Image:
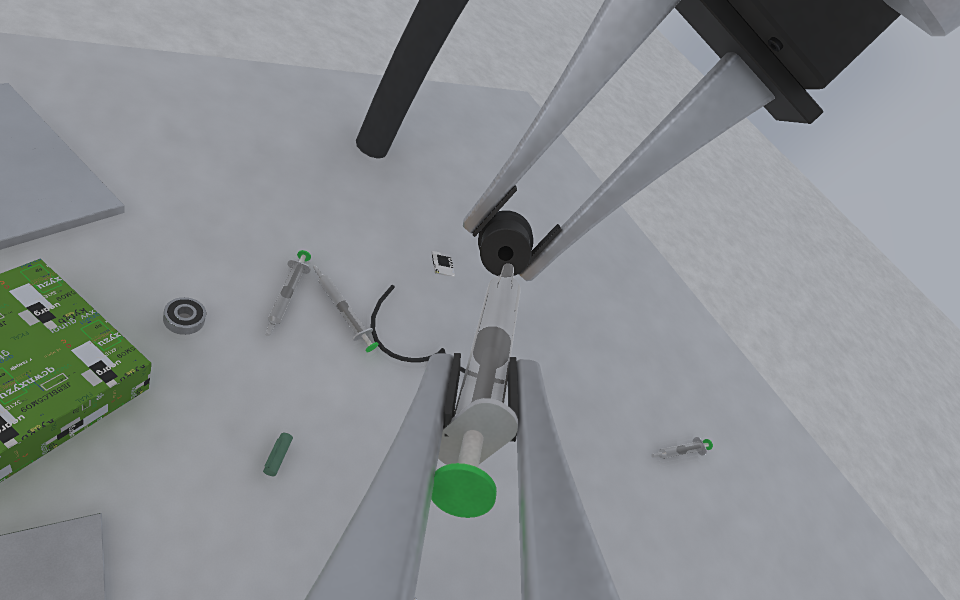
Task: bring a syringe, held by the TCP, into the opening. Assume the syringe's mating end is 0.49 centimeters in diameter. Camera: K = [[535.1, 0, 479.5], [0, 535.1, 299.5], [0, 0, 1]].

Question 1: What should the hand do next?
Swing the syringe's rear end 5 deg to the right and 6 deg toward the viewer, pivoting on its tip. Move the syringe 1 mm to the left and 1 mm away from the viewer. Then guide it straight in.
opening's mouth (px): (505, 253)
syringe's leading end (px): (508, 268)
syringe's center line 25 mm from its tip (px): (501, 303)
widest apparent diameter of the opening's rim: 16 px
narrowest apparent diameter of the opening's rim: 15 px
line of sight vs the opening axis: 18 deg
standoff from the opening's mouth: 19 mm
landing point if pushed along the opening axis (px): (508, 251)
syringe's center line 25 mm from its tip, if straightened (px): (508, 296)
